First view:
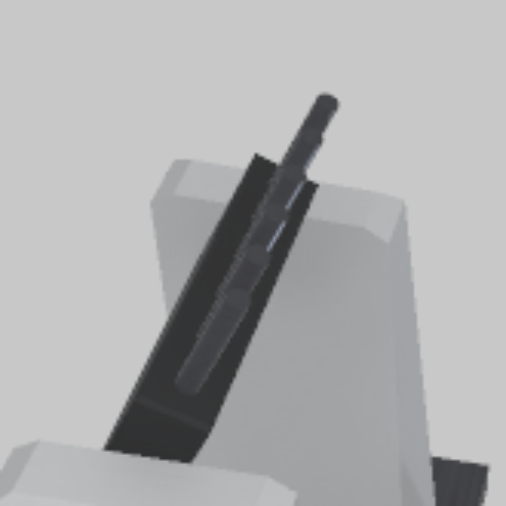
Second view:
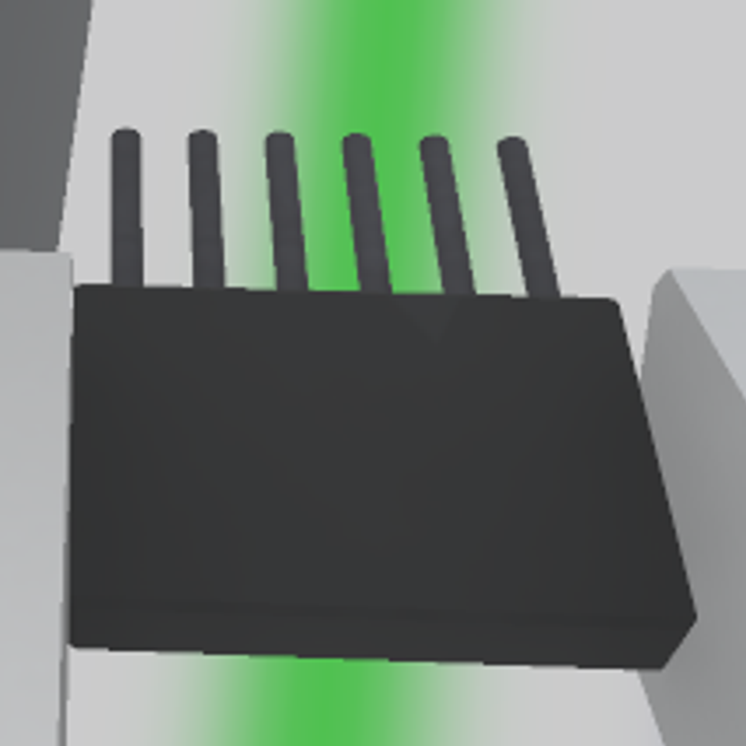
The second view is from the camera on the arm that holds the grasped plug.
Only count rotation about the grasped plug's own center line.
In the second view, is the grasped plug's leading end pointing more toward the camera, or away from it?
Away
